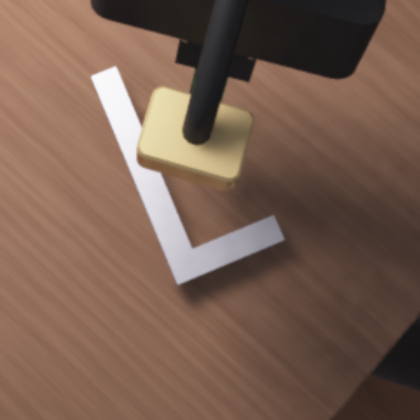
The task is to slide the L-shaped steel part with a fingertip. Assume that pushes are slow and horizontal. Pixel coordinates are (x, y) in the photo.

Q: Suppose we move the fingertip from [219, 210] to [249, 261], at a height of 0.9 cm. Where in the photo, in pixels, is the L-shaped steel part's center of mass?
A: [171, 195]

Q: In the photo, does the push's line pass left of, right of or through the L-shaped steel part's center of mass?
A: Right of it

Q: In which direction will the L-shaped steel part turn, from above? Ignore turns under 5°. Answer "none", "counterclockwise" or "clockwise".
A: clockwise
